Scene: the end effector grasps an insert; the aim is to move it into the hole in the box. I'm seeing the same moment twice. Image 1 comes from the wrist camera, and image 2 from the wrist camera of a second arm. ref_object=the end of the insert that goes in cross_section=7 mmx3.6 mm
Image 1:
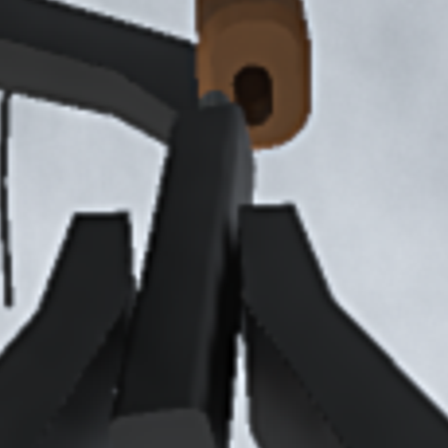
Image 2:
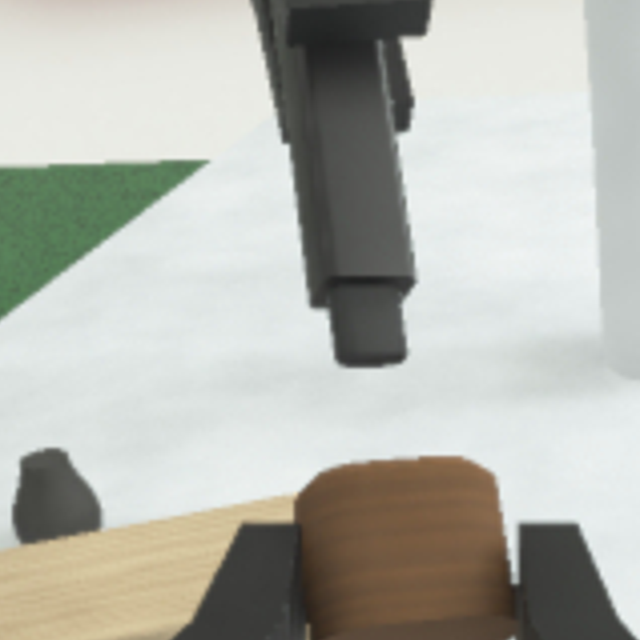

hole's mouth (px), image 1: x=252, y=96
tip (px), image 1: x=218, y=117
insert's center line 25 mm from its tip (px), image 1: x=201, y=233
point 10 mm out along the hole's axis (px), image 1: x=257, y=135
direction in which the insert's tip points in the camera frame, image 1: [0.08, -0.51, 0.86]
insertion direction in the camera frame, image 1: [-0.02, -0.52, 0.86]
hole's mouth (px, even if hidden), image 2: x=409, y=477
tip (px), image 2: x=371, y=360
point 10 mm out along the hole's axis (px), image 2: x=395, y=381
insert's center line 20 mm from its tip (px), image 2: x=345, y=165
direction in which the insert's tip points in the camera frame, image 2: [0.14, 0.97, -0.22]
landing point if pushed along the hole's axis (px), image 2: x=386, y=461
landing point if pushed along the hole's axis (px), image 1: x=216, y=77

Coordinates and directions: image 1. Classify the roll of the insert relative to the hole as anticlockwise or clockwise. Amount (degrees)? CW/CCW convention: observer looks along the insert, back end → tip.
anticlockwise, 10 degrees

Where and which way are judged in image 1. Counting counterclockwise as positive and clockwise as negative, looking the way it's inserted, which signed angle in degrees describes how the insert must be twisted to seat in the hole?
-10°

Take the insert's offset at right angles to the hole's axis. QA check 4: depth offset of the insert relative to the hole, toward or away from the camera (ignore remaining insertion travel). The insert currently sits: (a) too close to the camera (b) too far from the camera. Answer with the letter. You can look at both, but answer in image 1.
a

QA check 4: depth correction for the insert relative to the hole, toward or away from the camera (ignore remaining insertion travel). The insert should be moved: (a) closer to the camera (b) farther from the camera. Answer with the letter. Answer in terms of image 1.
b

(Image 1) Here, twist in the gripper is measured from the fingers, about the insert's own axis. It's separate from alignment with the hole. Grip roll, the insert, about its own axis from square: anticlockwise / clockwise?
anticlockwise

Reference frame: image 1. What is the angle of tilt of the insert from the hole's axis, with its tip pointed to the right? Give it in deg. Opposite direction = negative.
5
